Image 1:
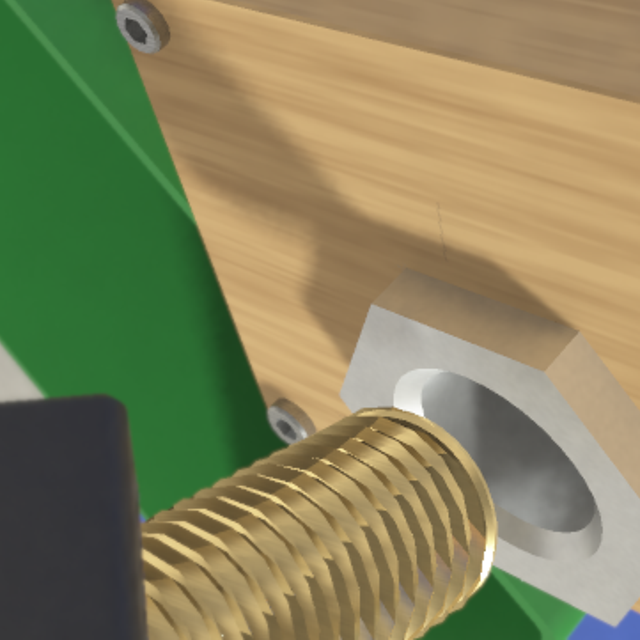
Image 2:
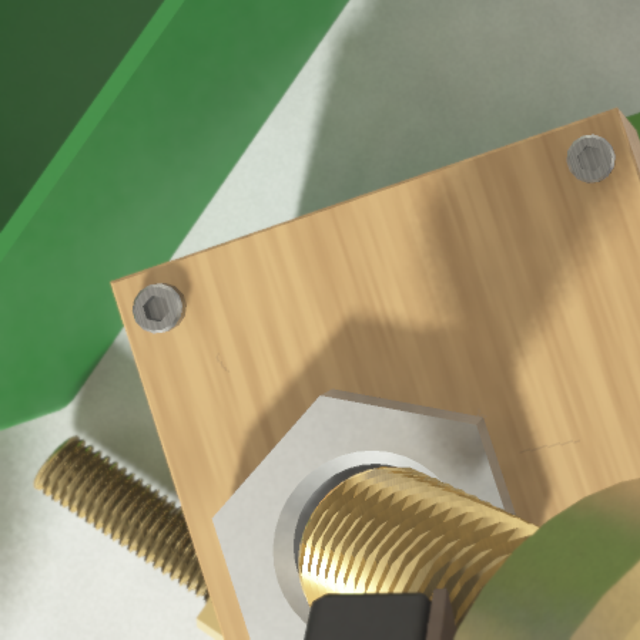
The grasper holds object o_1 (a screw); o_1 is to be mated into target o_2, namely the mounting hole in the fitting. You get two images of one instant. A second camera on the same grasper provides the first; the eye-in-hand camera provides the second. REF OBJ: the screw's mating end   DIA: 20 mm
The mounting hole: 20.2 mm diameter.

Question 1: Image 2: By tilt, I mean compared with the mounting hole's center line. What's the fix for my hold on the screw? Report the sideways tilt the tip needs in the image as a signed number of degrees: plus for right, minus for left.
31°

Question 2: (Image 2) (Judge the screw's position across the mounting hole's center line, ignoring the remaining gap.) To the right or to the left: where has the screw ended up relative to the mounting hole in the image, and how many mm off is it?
To the right, 3.5 mm

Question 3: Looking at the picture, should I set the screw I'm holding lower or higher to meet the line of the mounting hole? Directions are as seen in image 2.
lower

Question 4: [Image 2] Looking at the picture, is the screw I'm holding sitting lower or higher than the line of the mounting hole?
higher
